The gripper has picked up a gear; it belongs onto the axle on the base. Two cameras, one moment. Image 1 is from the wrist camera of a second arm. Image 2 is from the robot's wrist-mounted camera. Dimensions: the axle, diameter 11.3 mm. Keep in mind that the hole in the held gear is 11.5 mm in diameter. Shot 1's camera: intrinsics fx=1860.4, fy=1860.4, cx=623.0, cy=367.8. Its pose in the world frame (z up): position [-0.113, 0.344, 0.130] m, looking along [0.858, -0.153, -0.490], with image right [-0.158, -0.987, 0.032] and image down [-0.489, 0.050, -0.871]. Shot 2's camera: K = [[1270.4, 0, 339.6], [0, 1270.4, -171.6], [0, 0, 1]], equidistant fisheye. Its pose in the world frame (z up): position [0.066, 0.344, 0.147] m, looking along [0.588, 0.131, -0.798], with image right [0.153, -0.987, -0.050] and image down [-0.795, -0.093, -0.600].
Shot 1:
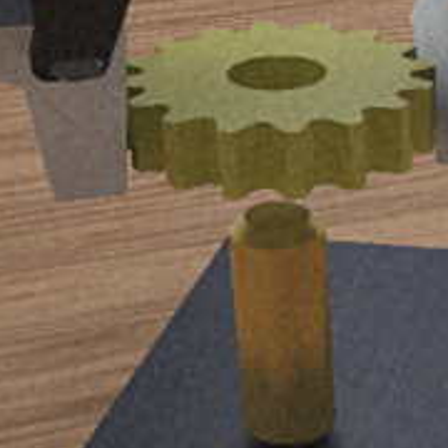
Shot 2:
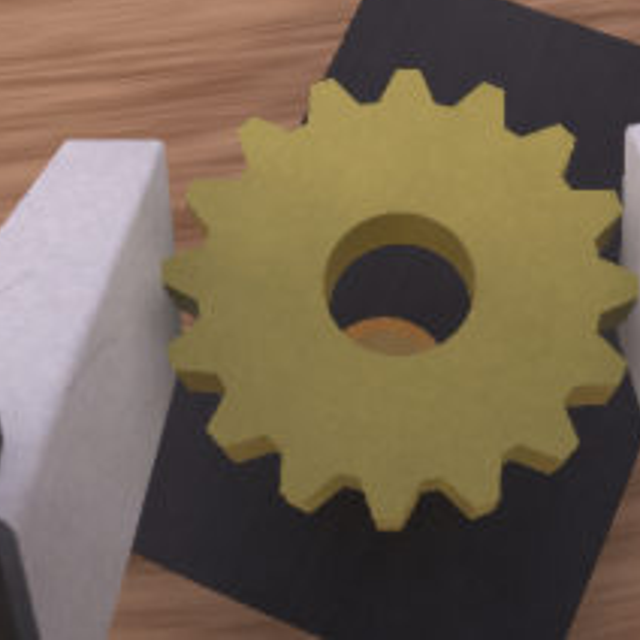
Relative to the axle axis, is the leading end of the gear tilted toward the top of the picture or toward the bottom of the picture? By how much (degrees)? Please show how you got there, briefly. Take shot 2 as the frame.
Leading end at (400, 309)
10 mm back along its center line: (399, 274)
If it were straight, that would be at (399, 274)
The difference has a component of 0.0 px toward the bottom of the picture
At about 12.79 px/mm, that's 0.0 / 12.79 = 0.0 mm
Its back end leans asin(0.0 / 10) = 0° that way
Answer: 0°

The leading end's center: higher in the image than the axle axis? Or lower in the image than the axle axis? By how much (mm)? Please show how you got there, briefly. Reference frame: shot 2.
Leading end at (400, 309), axle at (383, 374)
Gap along the axis ≈ 8.3 mm
Pushed straight on, it lands at (400, 334)
Its miss has a component of 39.2 px toward the top of the picture
Scale that way ≈ 11.01 px/mm
Offset = 39.2 / 11.01 = 3.6 mm
Answer: 3.6 mm higher
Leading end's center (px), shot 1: (281, 136)
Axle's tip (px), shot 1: (276, 215)
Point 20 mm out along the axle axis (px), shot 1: (266, 52)
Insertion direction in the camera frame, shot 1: [-0.03, 0.87, 0.49]
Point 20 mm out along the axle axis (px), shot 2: (378, 315)
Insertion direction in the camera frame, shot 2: [0.05, 0.60, 0.80]
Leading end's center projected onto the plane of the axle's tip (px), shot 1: (285, 201)
